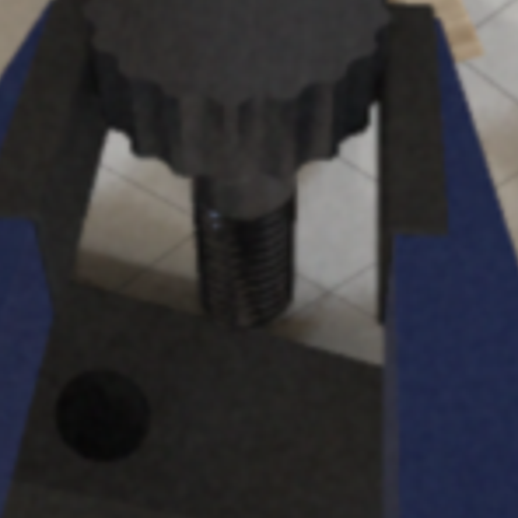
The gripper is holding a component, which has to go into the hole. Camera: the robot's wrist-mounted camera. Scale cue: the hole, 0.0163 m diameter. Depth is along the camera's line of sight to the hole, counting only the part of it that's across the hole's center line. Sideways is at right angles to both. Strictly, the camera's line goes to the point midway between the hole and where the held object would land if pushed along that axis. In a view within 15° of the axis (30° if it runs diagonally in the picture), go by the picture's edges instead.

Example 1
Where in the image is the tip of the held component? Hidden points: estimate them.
[247, 294]
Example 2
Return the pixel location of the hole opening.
[103, 414]
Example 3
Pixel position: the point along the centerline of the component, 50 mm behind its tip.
[241, 73]
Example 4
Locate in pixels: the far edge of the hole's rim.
[129, 377]
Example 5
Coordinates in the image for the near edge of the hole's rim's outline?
[76, 453]
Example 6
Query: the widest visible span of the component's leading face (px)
88 px
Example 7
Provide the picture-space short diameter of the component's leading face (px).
73 px
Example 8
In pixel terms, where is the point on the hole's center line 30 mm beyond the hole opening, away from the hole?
[161, 322]
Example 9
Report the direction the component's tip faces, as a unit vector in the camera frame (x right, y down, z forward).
[-0.07, 0.75, 0.66]
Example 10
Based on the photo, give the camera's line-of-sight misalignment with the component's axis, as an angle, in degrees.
35°
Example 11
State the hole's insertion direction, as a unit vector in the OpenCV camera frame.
[-0.44, 0.67, 0.59]
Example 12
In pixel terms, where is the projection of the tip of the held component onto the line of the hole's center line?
[153, 335]
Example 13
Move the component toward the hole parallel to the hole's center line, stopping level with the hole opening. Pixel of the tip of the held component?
[193, 370]
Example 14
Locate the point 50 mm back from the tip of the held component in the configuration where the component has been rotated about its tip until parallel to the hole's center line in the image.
[382, 102]
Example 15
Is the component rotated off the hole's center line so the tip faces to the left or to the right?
Right
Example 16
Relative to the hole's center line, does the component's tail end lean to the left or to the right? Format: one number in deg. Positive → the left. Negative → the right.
21
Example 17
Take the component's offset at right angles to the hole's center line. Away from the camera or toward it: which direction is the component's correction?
Toward the camera.
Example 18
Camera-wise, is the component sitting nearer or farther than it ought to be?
farther
